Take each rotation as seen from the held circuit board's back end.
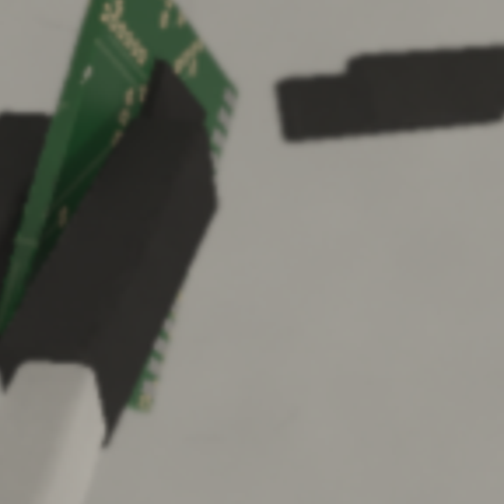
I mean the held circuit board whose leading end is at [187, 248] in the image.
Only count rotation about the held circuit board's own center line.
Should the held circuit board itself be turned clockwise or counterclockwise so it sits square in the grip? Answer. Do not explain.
Counterclockwise
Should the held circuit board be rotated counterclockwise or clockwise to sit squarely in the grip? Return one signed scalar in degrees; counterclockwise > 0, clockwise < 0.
9
